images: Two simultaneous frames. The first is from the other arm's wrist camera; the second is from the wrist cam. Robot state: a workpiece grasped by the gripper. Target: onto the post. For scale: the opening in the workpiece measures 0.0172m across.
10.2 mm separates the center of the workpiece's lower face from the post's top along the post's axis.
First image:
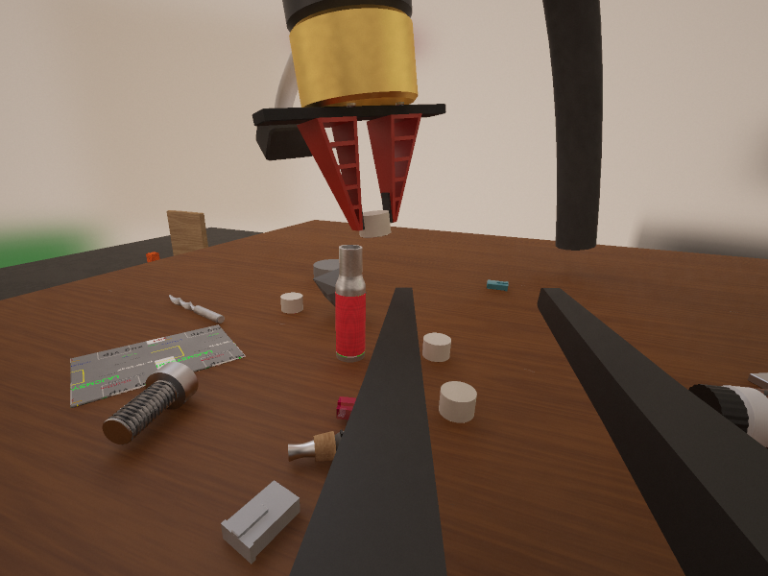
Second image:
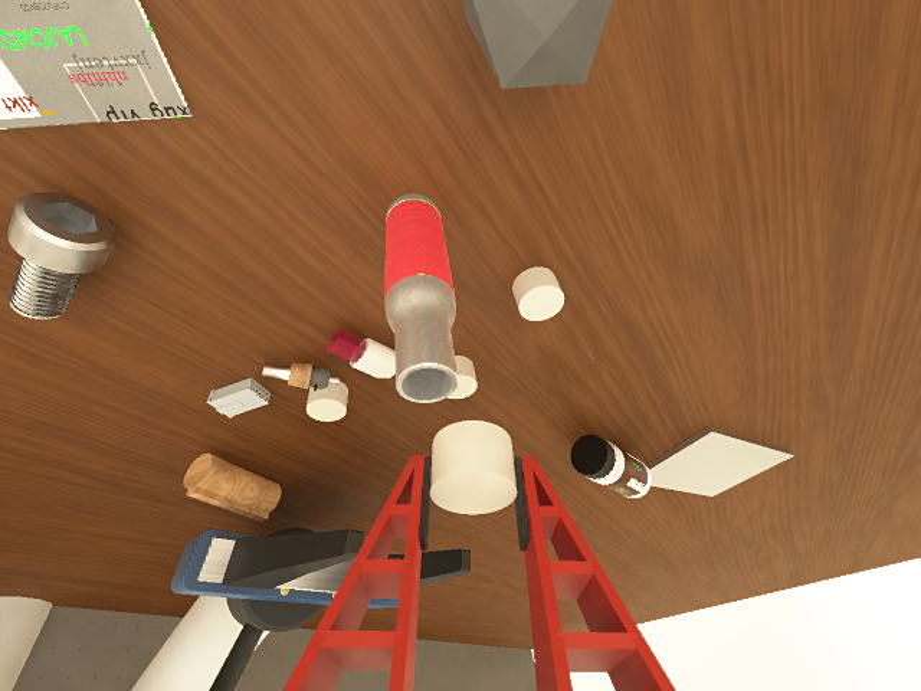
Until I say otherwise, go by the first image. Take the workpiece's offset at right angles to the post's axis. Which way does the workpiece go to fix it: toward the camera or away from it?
Away from the camera, 5.8 mm.
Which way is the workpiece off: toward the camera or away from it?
Toward the camera, 5.8 mm.
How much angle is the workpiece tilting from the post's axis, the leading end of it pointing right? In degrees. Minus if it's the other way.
8.3
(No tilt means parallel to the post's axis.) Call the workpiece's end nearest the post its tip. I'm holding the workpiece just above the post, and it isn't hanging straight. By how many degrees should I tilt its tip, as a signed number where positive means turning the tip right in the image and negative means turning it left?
-8.3°
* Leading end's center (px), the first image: (375, 234)
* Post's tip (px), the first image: (350, 246)
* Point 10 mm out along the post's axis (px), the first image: (350, 232)
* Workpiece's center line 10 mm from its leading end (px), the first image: (373, 219)
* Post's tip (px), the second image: (427, 385)
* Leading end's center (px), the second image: (472, 444)
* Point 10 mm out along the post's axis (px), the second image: (430, 417)
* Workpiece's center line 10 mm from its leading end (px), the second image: (472, 478)
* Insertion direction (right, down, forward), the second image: [-0.12, -0.72, 0.69]
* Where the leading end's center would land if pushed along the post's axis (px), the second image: (467, 412)
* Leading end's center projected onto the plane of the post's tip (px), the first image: (375, 249)
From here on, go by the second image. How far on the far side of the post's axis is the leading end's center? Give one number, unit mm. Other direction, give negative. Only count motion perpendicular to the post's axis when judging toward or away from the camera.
14.8
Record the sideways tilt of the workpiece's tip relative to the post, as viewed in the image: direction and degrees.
Right, 6.8°
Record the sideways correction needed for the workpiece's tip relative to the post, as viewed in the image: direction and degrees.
Left, 6.8°
